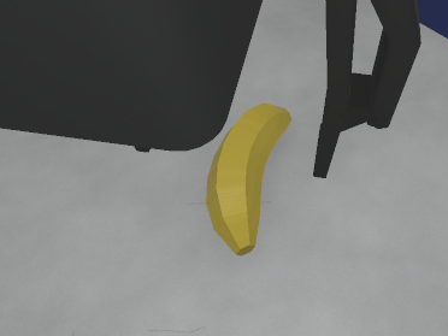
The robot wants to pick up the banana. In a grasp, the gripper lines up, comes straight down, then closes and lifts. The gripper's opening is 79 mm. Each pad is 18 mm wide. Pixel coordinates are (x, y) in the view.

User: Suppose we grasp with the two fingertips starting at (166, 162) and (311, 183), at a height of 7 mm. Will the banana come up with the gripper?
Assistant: Yes
